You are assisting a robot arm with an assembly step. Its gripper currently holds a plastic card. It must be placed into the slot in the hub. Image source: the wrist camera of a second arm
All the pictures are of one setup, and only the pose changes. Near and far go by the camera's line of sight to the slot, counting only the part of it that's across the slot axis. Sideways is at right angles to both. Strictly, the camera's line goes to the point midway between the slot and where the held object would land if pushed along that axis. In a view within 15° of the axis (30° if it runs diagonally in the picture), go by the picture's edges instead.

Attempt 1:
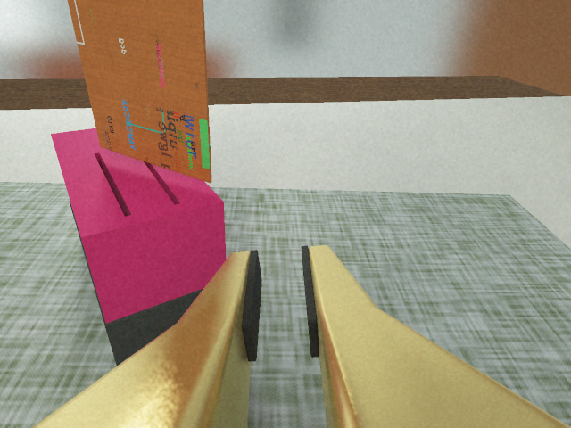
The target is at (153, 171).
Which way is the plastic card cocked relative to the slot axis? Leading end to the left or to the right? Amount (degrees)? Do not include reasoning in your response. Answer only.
left, 0.2°

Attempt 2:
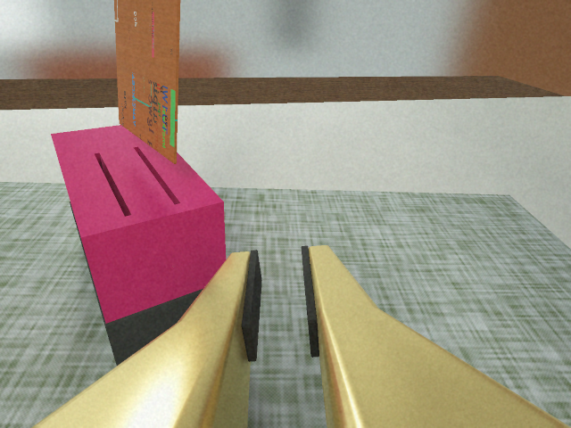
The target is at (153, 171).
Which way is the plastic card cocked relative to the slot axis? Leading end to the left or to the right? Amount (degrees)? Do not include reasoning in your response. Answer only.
left, 7.5°

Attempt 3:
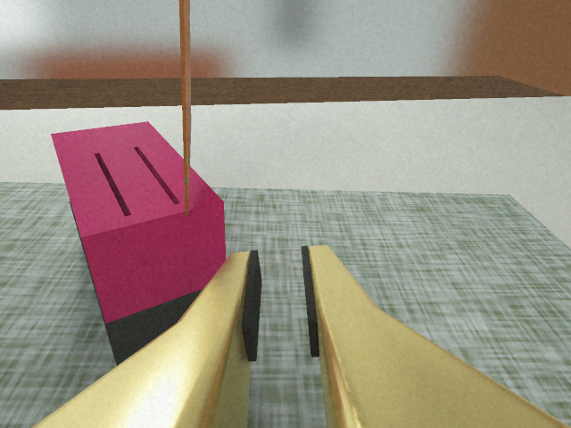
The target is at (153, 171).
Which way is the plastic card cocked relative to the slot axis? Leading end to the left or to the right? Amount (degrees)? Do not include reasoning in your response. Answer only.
left, 2.8°

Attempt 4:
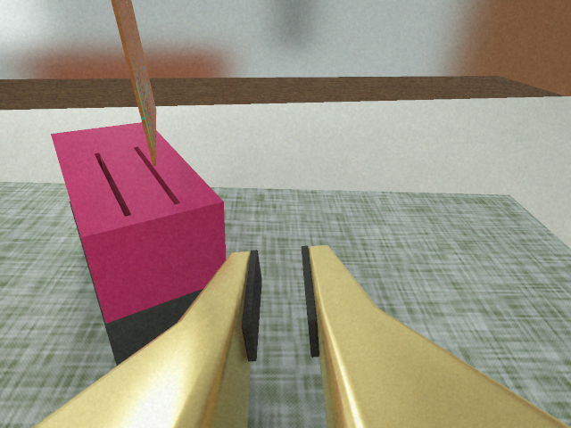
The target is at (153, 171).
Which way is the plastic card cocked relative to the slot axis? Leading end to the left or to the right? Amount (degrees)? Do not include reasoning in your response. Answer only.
right, 5.2°

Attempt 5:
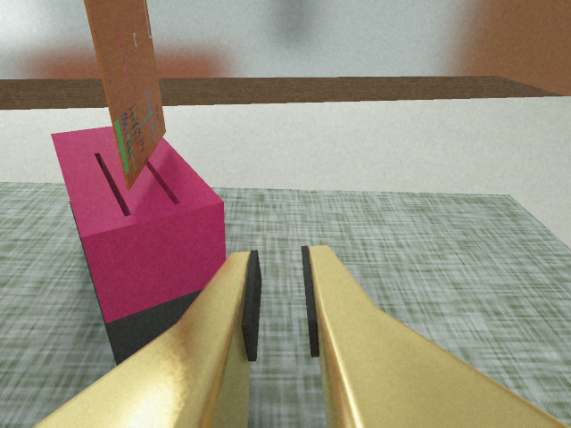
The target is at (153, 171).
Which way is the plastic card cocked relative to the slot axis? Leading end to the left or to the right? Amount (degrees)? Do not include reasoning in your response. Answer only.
right, 1.5°

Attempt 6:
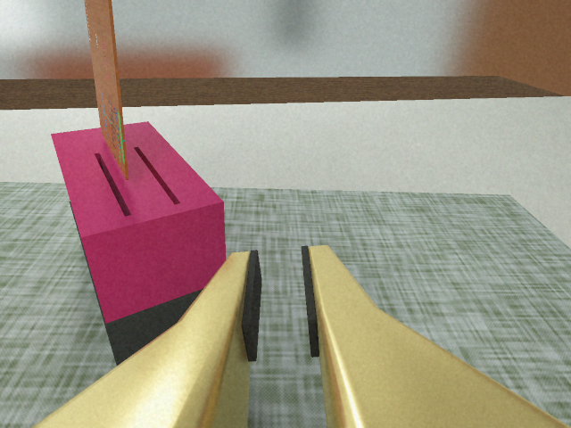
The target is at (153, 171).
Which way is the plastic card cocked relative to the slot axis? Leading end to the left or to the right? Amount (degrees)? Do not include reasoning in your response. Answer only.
left, 4.4°

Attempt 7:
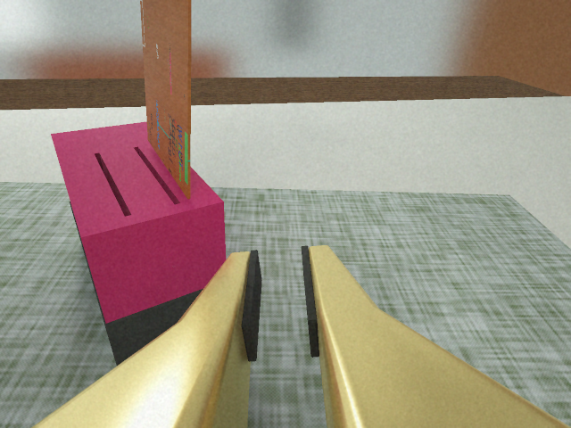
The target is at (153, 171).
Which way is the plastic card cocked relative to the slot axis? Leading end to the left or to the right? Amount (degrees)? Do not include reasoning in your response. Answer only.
left, 4.8°
